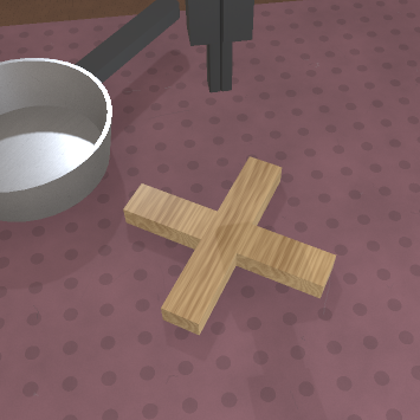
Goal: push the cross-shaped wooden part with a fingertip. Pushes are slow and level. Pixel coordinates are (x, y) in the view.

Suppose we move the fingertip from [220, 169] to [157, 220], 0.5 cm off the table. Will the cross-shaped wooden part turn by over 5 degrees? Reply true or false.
true
